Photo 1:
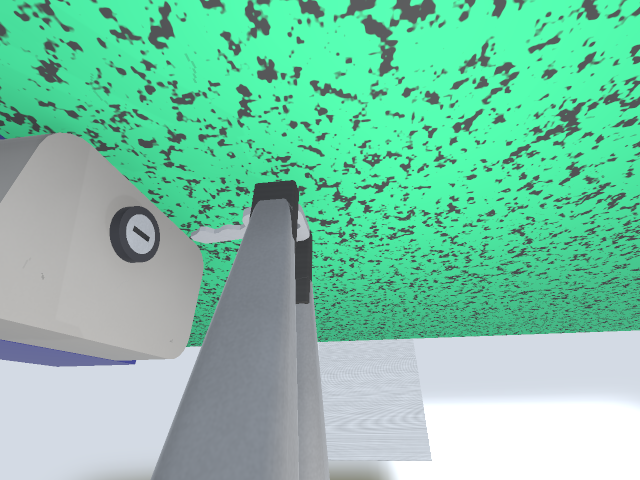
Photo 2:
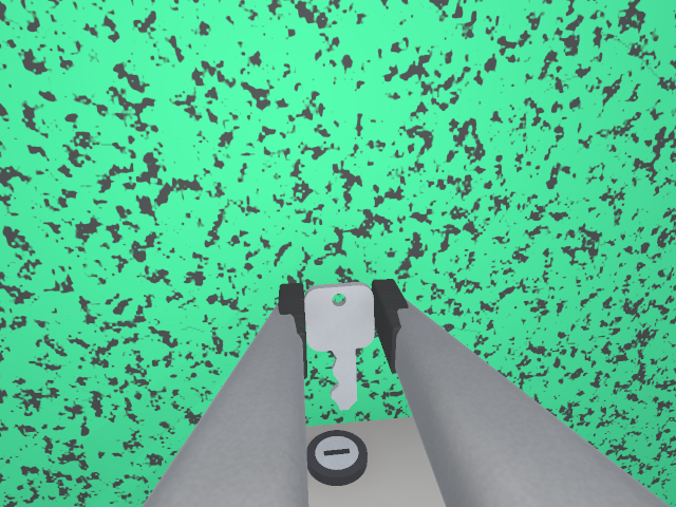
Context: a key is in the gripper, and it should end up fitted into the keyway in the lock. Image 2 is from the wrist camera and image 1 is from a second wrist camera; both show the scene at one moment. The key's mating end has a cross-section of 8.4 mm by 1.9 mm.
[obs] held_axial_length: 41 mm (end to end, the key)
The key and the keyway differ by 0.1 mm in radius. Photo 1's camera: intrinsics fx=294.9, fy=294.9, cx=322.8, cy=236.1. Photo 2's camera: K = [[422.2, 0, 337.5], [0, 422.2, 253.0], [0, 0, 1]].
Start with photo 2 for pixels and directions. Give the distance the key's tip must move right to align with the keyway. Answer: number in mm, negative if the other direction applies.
-2.4
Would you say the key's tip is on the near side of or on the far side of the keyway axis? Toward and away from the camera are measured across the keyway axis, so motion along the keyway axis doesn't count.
near side
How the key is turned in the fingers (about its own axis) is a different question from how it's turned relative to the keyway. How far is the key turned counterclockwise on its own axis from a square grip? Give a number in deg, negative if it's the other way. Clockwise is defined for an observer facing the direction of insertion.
0
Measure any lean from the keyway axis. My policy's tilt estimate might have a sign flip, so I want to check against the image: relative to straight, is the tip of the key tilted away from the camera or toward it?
The tip is tilted toward the camera.
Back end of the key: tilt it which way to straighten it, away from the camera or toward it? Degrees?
Toward the camera, 2°
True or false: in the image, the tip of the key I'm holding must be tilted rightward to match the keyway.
False
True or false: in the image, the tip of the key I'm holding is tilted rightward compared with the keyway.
True
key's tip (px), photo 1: (192, 236)
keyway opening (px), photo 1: (141, 234)
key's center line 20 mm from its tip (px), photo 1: (246, 229)
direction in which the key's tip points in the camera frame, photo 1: [-0.99, 0.13, 0.11]
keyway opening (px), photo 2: (336, 452)
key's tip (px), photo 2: (343, 407)
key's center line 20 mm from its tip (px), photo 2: (341, 351)
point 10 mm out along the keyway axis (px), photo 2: (336, 427)
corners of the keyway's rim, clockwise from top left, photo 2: (323, 451), (349, 448), (350, 453), (324, 456)
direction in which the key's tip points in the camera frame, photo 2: [0.05, 0.96, 0.29]
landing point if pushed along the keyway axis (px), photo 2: (344, 454)
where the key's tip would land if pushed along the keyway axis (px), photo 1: (144, 240)
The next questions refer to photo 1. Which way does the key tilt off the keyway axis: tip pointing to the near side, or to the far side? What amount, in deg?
0°
